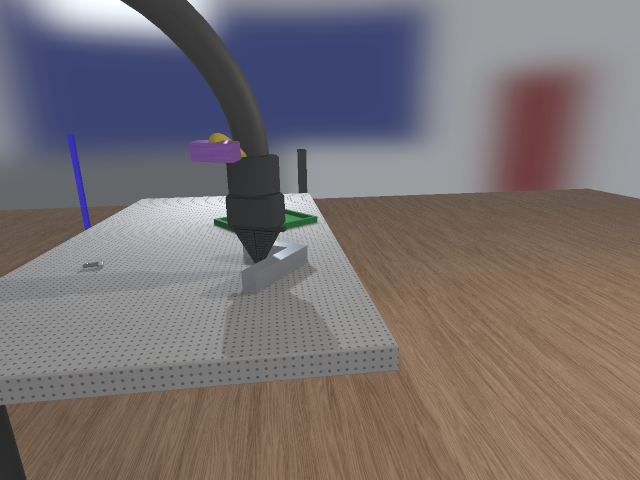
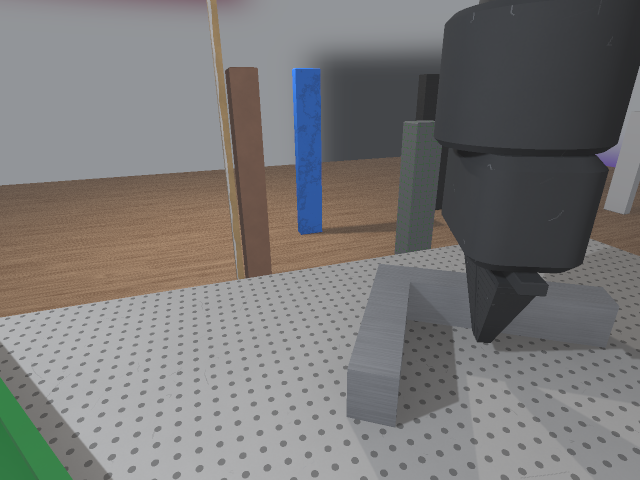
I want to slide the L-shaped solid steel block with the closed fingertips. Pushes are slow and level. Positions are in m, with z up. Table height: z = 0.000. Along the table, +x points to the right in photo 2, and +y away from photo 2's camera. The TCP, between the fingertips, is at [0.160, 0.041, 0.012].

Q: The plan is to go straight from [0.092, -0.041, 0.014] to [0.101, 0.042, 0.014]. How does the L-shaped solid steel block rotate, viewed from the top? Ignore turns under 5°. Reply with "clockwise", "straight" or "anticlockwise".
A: clockwise
